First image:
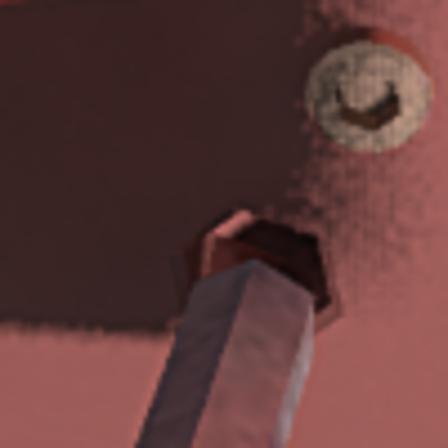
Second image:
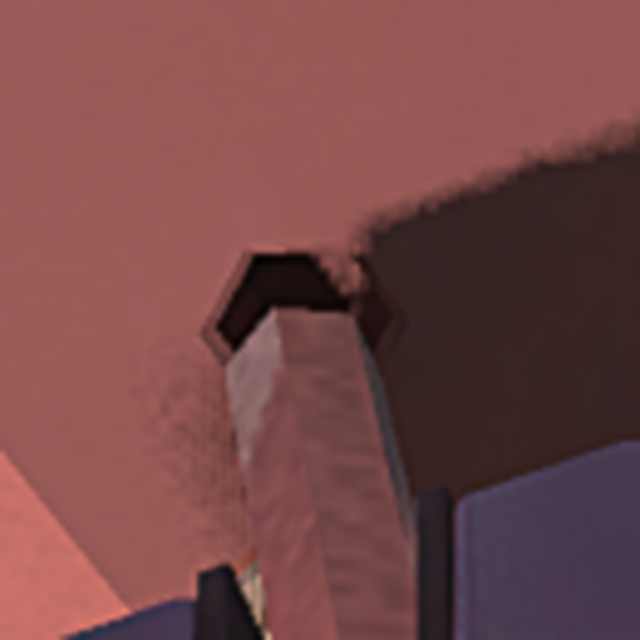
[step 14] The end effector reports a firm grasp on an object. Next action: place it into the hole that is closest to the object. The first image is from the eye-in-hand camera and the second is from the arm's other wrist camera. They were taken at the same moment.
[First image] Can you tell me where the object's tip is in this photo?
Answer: (255, 314)

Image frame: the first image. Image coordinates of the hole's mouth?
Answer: (256, 285)

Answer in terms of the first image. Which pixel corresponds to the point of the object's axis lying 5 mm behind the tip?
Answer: (231, 385)

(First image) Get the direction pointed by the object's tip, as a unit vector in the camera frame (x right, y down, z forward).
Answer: [0.14, -0.32, 0.94]

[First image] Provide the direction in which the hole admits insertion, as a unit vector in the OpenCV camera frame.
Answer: [0.06, -0.35, 0.93]

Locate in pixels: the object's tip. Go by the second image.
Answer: (302, 368)

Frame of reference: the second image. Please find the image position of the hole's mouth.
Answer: (304, 327)

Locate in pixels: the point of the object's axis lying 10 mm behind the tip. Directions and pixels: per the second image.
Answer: (333, 522)

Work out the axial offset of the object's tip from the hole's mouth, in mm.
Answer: 2.4 mm

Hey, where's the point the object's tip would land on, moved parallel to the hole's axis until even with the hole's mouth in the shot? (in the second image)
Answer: (301, 334)

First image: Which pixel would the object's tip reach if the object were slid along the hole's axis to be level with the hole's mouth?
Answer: (261, 281)

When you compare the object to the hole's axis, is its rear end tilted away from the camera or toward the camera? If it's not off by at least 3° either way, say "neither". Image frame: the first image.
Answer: neither

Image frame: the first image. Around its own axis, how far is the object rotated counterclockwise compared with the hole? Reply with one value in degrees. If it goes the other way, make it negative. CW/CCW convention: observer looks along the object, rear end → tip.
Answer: -12

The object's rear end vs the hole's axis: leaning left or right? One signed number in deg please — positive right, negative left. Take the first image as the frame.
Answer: -5
